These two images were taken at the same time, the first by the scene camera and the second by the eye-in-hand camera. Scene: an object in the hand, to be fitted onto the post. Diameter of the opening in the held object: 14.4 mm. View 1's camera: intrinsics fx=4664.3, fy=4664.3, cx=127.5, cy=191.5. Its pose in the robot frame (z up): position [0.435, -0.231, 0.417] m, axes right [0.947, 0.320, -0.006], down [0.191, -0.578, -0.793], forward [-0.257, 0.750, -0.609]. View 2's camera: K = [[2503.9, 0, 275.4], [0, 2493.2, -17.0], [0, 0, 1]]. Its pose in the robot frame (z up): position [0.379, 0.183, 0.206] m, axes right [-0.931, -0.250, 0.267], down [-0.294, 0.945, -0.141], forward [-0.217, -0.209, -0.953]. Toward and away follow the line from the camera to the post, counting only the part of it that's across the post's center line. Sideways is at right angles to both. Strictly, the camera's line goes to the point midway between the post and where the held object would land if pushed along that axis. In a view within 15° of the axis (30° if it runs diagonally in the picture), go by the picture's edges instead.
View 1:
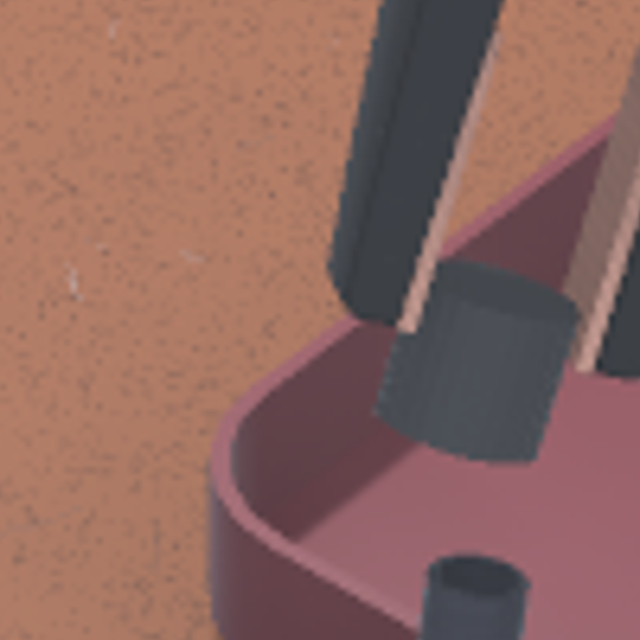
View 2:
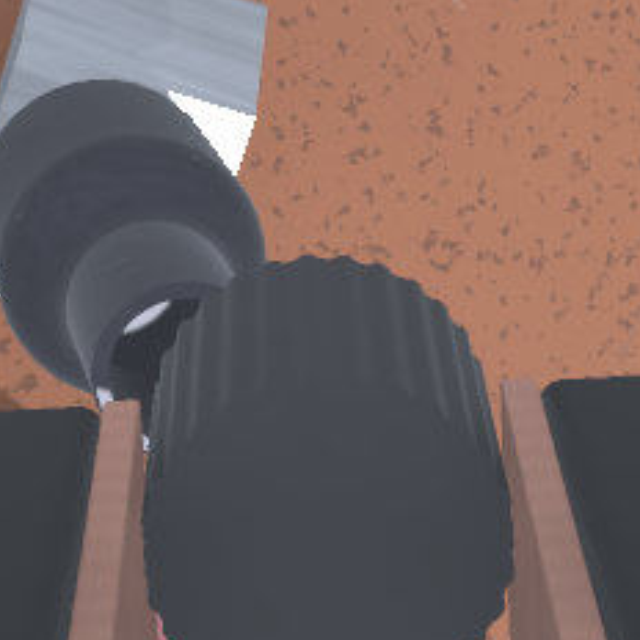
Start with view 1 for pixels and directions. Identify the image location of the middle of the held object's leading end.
x=456, y=431
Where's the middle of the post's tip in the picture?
x=478, y=575
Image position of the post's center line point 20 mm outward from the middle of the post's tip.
x=498, y=423
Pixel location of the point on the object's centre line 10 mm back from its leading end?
x=480, y=352
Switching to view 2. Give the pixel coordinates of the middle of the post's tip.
x=184, y=372
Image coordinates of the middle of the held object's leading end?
x=320, y=411
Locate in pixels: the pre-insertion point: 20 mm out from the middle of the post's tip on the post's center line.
x=232, y=472
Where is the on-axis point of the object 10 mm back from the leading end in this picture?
x=324, y=484
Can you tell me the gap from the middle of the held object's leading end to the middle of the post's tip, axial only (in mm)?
20.1
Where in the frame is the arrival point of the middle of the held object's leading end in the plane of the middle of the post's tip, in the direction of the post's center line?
x=261, y=317
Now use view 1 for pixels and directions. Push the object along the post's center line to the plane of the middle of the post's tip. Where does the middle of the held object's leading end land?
x=436, y=585
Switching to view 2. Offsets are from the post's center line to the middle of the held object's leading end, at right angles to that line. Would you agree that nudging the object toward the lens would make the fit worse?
Yes
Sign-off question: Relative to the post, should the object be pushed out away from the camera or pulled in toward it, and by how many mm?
Out away from the camera, 0.7 mm
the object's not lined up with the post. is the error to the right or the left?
to the right
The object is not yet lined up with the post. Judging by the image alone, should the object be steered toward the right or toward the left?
Toward the left
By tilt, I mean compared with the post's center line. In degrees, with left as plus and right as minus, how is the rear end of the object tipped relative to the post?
+11°
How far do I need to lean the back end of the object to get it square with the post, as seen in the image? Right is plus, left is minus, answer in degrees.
11°
